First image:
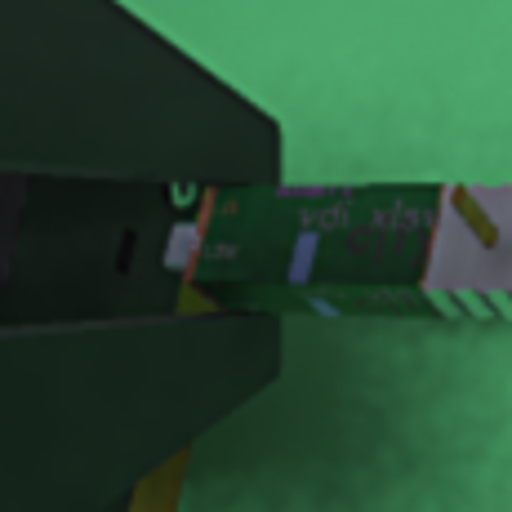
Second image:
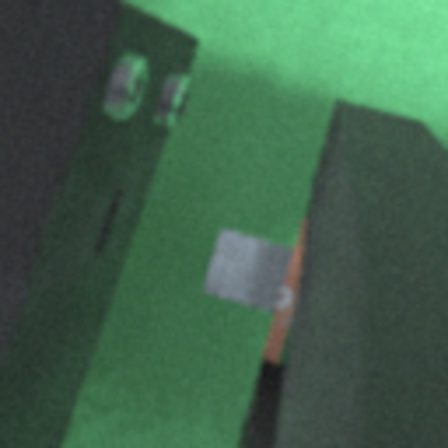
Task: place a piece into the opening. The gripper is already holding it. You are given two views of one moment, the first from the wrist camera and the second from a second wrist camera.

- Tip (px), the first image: [174, 248]
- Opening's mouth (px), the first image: [126, 251]
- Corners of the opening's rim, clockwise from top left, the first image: [124, 226], [138, 234], [127, 276], [113, 269]
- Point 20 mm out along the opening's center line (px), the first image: [260, 252]
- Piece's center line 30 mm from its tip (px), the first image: [417, 251]
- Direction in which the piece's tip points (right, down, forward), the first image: [-0.91, -0.01, 0.42]
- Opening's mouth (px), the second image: [109, 220]
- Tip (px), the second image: [213, 259]
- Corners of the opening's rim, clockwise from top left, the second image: [116, 187], [124, 188], [102, 253], [94, 253]
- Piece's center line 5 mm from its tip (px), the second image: [278, 279]
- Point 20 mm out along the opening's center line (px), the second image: [362, 309]
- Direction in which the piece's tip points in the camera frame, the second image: [-0.96, -0.29, 0.03]
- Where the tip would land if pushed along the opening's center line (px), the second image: [104, 221]
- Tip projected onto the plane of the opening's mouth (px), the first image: [118, 248]

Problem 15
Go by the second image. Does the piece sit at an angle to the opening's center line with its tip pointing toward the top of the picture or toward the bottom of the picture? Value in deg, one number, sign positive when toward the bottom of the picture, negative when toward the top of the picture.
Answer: 2.5

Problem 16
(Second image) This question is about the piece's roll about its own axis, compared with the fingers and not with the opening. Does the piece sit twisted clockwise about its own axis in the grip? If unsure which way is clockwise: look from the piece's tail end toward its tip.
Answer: Yes

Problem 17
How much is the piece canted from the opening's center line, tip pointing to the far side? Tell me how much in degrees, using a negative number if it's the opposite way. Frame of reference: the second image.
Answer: -6.3

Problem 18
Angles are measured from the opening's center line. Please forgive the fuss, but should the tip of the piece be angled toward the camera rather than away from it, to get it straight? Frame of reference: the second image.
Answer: No

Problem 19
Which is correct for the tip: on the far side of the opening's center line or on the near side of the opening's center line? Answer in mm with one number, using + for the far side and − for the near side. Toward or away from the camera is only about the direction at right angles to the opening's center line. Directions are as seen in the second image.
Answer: -1

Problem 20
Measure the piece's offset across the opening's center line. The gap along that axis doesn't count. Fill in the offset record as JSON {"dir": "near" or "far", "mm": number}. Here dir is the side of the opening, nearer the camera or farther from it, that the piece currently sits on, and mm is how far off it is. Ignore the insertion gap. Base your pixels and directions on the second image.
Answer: {"dir": "near", "mm": 1}
